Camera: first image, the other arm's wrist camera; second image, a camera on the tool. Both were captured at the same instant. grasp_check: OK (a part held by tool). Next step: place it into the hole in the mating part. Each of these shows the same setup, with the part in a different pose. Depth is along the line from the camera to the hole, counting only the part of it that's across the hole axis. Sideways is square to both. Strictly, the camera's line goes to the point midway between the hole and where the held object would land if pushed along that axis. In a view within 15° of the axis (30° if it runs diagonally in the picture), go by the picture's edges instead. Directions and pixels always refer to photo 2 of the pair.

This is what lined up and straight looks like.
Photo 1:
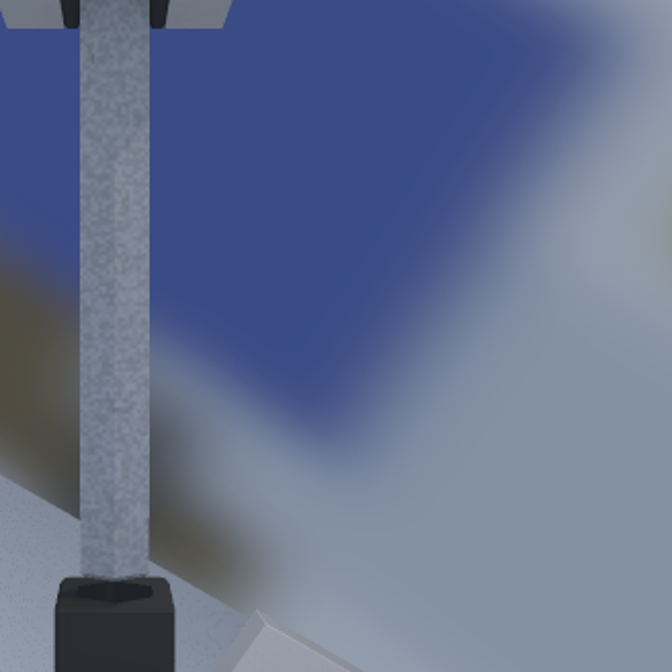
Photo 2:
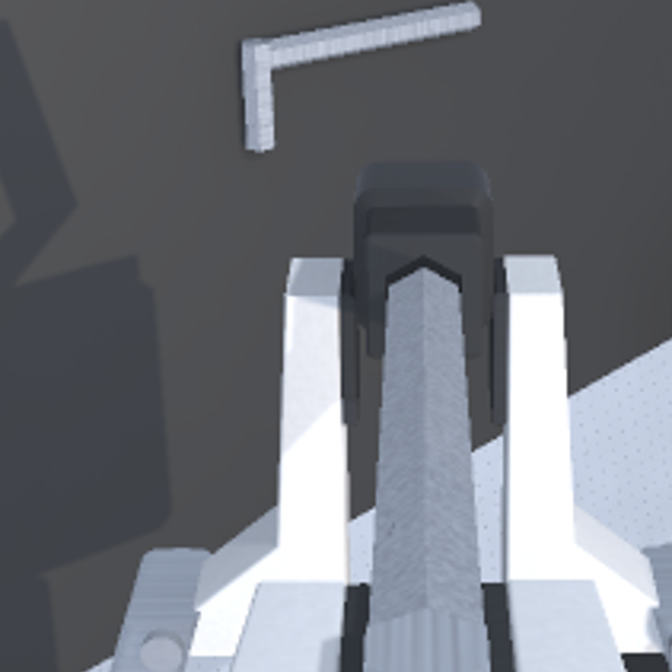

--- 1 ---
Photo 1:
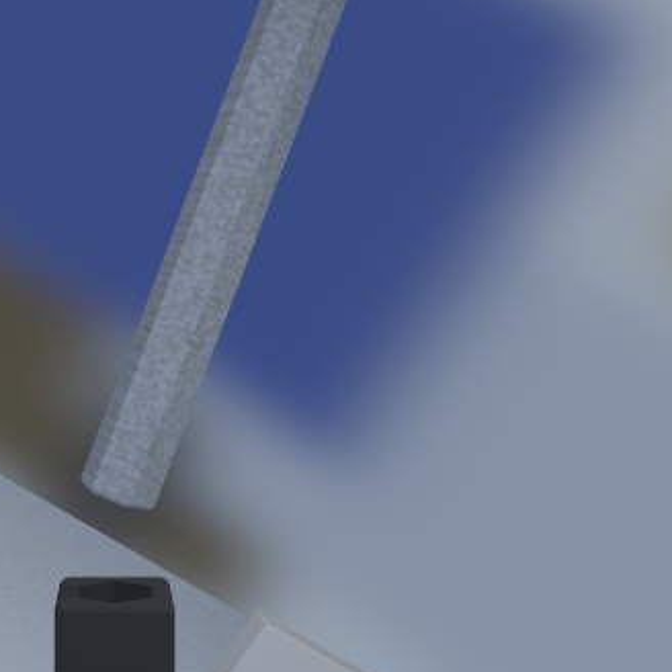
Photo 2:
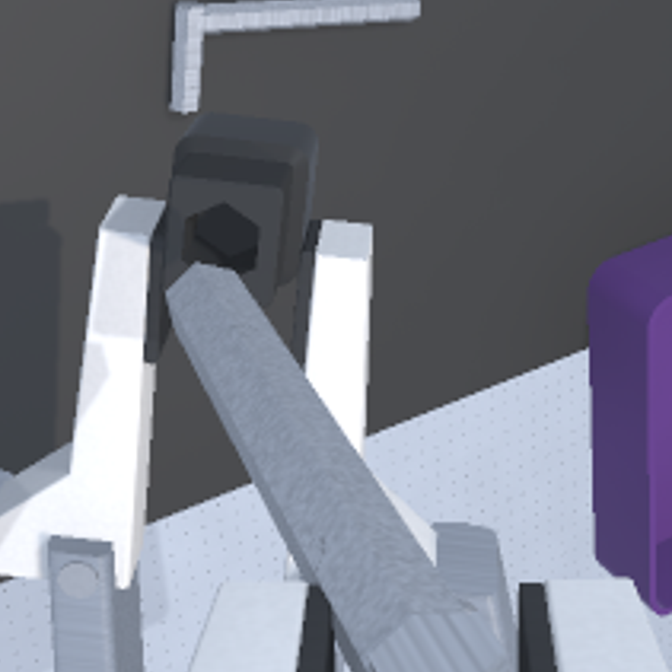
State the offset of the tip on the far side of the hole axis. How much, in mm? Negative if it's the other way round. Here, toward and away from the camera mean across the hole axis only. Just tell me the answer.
+2.1

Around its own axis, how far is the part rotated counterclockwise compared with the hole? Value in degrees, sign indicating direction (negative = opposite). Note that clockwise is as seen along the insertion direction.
+18
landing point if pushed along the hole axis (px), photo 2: (219,266)
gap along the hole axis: 9.6 mm

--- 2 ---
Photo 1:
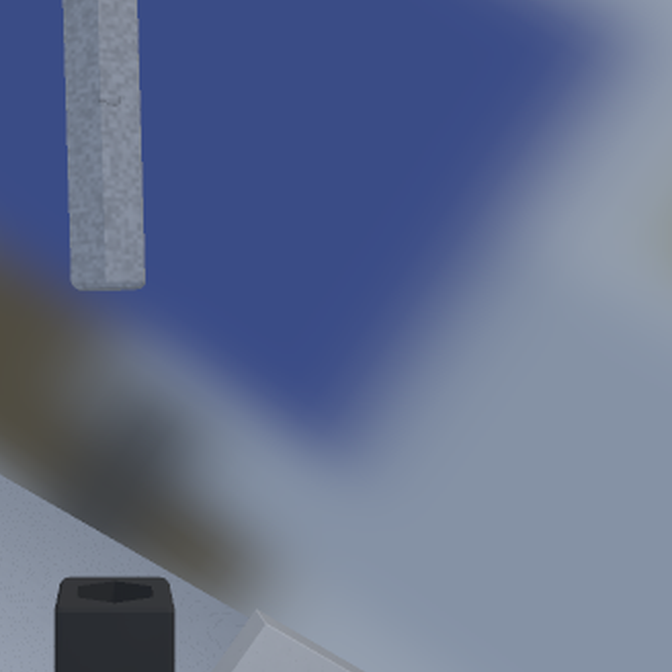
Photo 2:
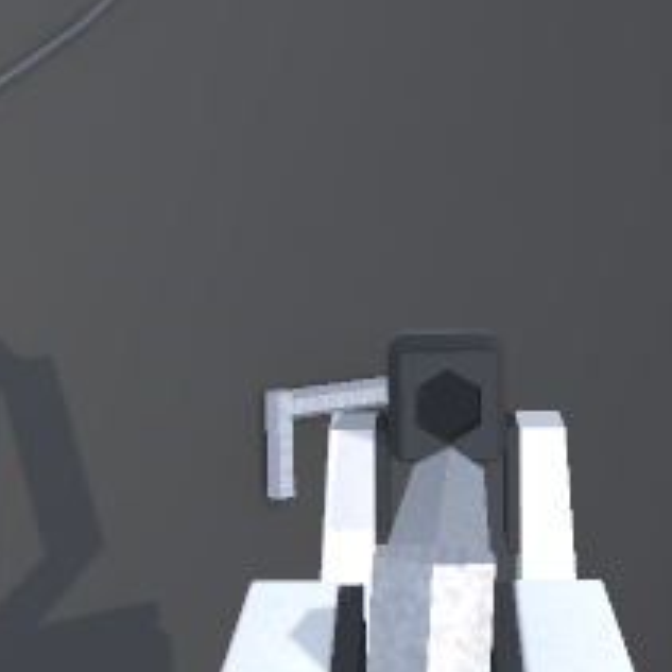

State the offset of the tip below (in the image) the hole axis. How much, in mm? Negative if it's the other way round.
+5.0

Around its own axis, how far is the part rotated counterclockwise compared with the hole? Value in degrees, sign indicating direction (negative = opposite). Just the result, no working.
-4

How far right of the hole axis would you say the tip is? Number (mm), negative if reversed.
-0.5
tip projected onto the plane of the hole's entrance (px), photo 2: (443,451)
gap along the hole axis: 29.4 mm

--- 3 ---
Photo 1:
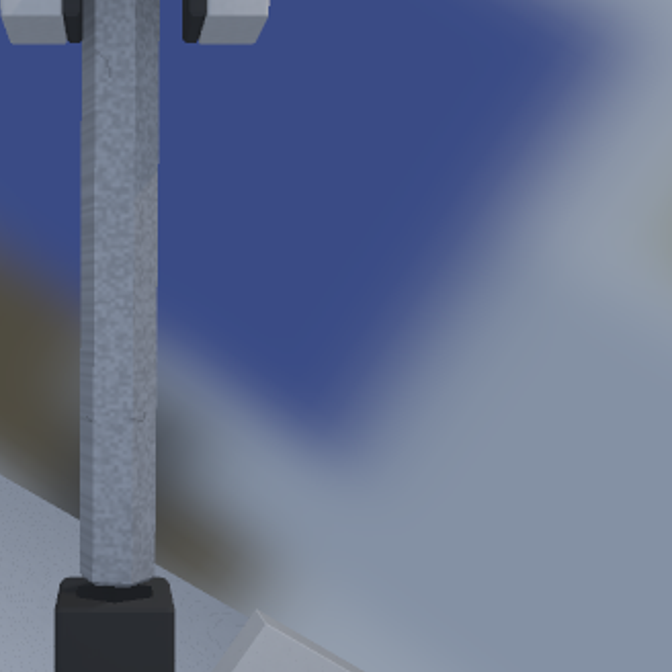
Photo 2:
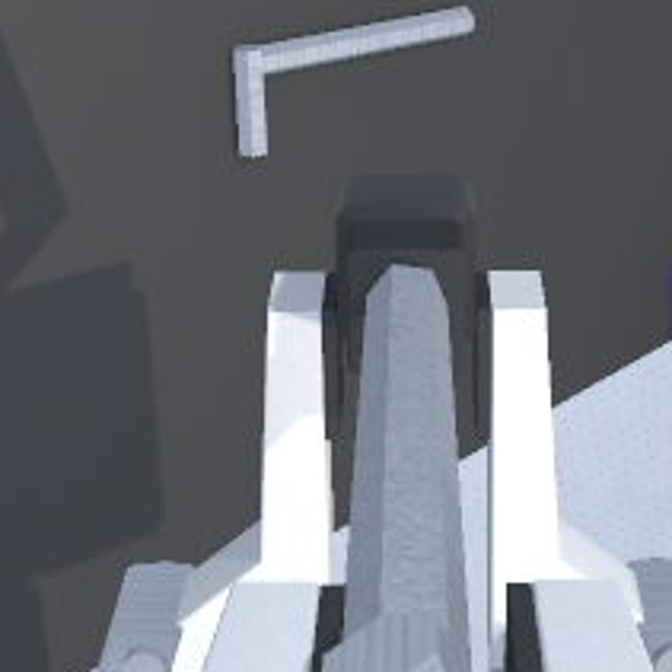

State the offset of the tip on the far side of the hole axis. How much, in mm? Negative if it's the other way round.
-1.8

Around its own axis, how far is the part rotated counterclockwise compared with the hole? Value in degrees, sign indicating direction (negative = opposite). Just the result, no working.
+22

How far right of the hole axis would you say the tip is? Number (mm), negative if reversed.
+0.2
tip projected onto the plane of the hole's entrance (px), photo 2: (407,295)
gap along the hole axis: 0.8 mm
